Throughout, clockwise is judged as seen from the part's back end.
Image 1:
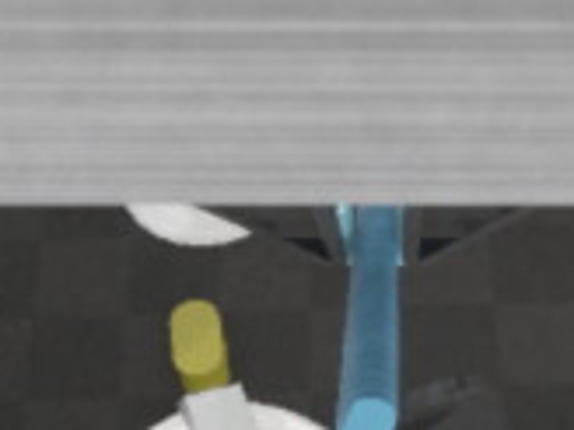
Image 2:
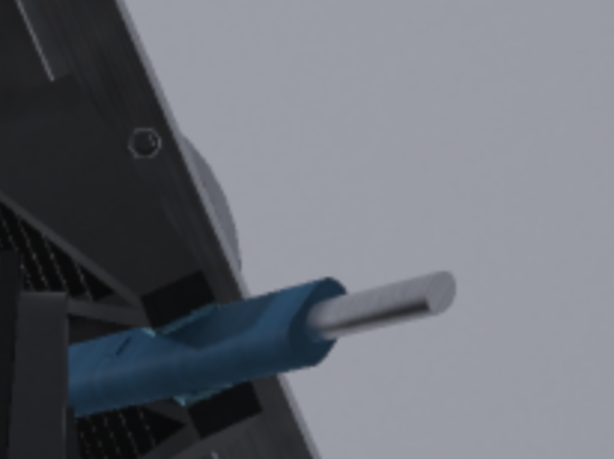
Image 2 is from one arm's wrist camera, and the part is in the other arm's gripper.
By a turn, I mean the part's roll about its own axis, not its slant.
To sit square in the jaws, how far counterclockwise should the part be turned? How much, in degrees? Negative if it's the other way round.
19
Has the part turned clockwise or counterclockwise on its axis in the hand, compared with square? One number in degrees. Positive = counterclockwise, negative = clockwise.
-19
